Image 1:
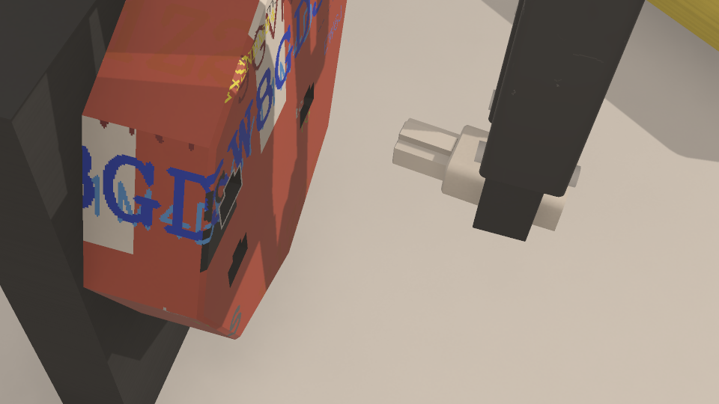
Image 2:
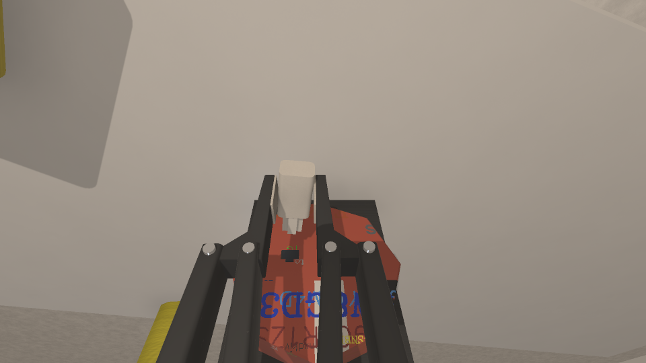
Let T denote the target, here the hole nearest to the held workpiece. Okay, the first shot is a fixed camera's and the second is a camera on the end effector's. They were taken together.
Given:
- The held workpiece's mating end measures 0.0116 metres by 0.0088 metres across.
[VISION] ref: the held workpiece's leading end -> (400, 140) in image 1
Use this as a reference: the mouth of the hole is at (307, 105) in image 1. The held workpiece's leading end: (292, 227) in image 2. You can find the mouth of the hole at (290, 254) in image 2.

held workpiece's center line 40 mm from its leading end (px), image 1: (542, 188)
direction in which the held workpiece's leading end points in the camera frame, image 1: [-0.93, -0.33, 0.18]
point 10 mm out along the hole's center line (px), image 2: (289, 245)
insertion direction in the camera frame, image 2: [-0.02, 0.74, 0.67]
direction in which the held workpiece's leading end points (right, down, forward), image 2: [-0.13, 0.74, 0.66]
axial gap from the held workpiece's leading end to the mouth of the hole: 27.4 mm
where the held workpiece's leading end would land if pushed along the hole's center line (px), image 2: (294, 252)
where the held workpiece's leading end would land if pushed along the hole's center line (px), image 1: (304, 116)
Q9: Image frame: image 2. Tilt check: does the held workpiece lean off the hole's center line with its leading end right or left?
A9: left
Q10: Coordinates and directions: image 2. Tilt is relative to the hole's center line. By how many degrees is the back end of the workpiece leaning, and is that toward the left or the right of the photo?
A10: 6°, toward the right.
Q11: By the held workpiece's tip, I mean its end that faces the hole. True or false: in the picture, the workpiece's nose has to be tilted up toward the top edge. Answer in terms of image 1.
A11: False
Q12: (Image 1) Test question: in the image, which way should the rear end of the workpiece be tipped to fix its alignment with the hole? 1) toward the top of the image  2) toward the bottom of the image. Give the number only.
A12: 1
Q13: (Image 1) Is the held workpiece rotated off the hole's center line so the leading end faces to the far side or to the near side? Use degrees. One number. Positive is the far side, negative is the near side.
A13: 4
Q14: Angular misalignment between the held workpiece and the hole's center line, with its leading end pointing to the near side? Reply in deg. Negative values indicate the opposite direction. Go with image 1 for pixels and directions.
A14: -4
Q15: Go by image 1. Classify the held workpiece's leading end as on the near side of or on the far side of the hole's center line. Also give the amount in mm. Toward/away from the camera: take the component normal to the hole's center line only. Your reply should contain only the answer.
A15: near side, 0.5 mm
